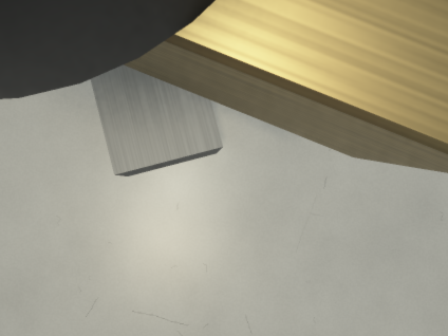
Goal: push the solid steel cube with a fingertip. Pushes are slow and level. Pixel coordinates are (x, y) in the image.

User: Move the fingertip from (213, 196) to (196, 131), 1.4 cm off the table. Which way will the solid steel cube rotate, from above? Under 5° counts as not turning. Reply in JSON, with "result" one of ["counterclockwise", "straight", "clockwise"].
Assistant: {"result": "counterclockwise"}
